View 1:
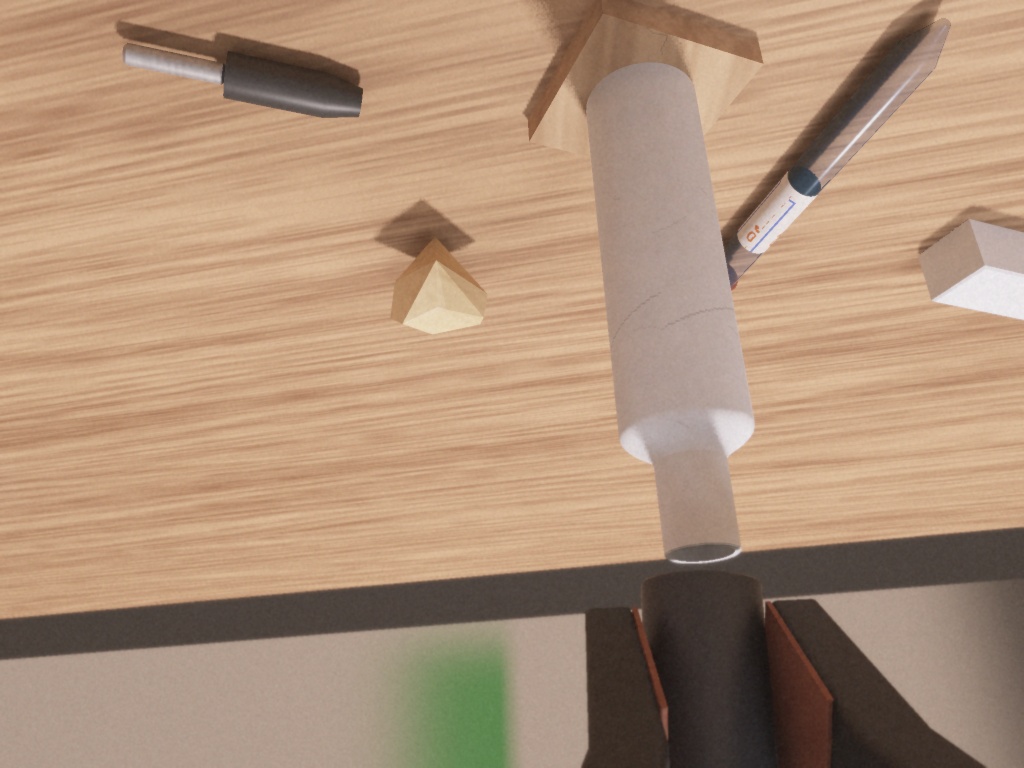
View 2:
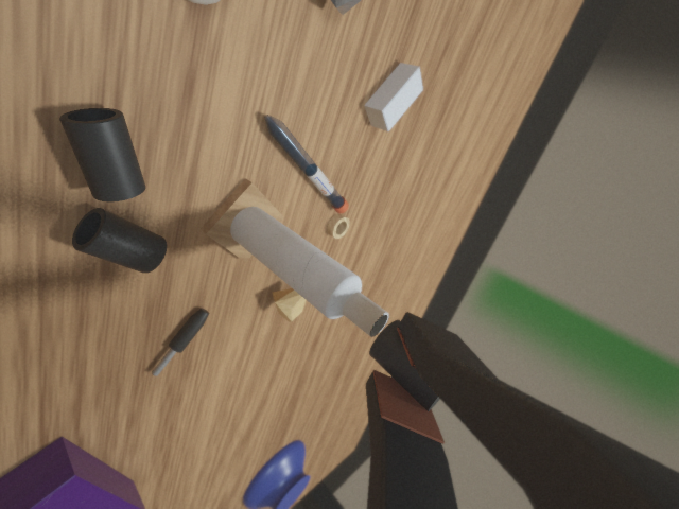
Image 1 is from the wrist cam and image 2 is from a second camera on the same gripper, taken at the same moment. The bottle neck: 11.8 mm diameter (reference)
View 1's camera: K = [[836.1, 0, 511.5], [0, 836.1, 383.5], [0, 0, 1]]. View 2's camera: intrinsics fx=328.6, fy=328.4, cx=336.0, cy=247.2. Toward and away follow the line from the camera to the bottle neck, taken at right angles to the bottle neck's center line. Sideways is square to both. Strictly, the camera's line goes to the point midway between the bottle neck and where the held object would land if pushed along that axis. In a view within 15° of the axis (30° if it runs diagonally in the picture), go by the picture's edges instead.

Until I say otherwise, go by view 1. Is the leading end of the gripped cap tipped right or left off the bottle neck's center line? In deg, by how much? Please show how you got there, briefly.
Leading end at [700, 583]
20 mm back along its center line: [709, 729]
If it were straight, that would be at [720, 729]
The difference has a component of 11.0 px left
At about 7.42 px/mm, that's 11.0 / 7.42 = 1.5 mm
Its rear end leans asin(1.5 / 20) = 4° that way, so its leading end points right
Final answer: 4 degrees right
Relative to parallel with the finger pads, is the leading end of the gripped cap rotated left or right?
right
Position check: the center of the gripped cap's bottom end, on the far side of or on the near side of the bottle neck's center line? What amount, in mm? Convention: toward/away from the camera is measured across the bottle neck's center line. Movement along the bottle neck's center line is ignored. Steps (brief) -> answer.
View 1: leading end at [700, 583], bottle neck at [702, 554]
View 2: leading end at [384, 337], bottle neck at [379, 325]
Let g be the gap along the axis, d the offset away from view 1's camera, and s the offset to the right in view 1
s ≈ -1.0 mm
In view 1 it looks 4.2 mm out along the axis: 0.97 g + 0.24 d = 4.2
In view 2 it looks 2.6 mm across the axis (down is positive): -0.52 d - 0.85 s = 2.6
Solving: g = 5.2 mm, d = -3.4 mm
Final answer: 3.4 mm to the near side
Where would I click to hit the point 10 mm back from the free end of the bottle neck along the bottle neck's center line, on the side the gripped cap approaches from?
[712, 620]
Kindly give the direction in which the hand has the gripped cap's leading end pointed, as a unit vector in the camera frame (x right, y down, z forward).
[0.04, -0.90, 0.44]
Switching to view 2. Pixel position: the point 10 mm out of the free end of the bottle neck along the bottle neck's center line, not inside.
[400, 340]
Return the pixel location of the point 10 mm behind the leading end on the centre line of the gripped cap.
[405, 356]
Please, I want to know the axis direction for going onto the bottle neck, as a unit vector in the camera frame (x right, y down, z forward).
[-0.71, -0.47, 0.53]
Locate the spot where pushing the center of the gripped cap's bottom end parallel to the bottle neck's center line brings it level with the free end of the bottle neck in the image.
[374, 329]
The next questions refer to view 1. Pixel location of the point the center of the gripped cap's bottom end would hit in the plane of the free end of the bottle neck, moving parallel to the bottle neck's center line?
[695, 549]
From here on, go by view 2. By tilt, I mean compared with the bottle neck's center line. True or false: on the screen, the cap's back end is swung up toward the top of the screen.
False
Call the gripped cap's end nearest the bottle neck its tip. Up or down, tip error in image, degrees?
Up 4°
